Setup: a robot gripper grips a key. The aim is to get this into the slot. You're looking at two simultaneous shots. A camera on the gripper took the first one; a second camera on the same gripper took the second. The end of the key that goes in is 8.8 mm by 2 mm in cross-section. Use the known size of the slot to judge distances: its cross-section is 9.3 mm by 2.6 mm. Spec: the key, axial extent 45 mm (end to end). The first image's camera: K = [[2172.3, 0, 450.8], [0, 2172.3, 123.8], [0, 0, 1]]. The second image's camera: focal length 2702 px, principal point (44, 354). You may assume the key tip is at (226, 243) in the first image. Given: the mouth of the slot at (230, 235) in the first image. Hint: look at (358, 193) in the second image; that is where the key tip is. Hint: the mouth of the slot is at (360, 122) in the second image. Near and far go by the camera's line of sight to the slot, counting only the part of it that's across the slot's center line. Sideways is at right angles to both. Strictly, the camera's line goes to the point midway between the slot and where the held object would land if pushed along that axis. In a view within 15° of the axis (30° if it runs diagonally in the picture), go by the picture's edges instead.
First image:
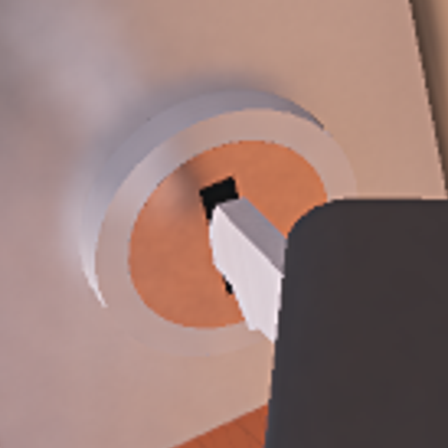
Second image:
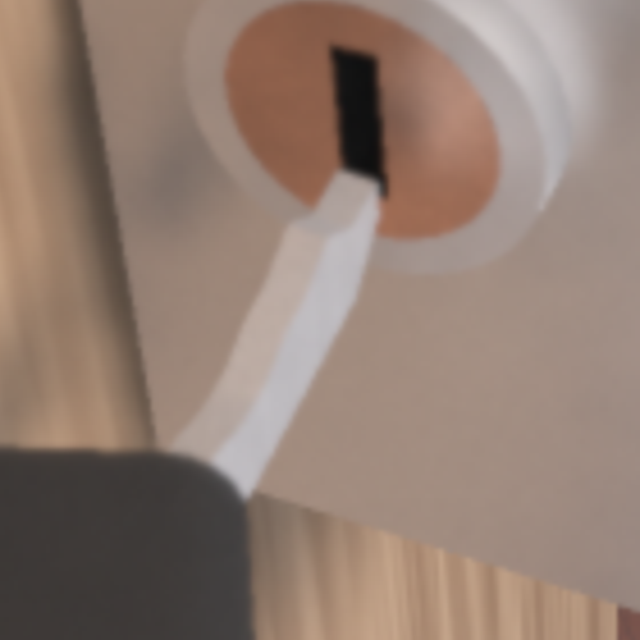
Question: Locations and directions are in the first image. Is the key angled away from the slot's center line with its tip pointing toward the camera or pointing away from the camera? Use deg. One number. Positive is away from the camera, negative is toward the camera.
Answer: 8.7
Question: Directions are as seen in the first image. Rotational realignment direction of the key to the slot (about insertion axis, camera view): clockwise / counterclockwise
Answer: counterclockwise
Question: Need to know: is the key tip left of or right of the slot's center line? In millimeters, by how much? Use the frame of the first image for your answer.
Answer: 0.5 mm left
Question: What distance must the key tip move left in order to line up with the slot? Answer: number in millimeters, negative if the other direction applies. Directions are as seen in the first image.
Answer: -0.5
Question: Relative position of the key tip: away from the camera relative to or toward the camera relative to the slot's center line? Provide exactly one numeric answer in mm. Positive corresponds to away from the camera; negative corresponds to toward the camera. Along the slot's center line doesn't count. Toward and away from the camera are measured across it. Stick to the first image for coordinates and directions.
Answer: -2.0
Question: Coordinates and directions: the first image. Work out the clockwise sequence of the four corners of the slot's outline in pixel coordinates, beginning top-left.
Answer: (198, 189), (233, 174), (261, 280), (227, 295)
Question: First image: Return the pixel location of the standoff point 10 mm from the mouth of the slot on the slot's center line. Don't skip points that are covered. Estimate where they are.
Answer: (289, 311)
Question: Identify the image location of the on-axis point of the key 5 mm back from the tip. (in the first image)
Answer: (252, 272)
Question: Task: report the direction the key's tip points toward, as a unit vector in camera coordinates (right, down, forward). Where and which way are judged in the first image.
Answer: [-0.43, -0.32, 0.84]
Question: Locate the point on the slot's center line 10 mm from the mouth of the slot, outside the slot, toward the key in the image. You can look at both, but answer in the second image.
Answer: (269, 254)
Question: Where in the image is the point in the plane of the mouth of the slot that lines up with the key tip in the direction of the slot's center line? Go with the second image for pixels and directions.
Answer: (383, 155)
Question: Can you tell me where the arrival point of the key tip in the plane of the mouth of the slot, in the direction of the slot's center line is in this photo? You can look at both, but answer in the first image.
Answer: (209, 222)
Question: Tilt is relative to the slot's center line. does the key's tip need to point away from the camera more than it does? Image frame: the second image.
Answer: yes
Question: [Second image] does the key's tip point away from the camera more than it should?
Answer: no
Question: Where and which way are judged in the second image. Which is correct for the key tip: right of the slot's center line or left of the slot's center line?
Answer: right
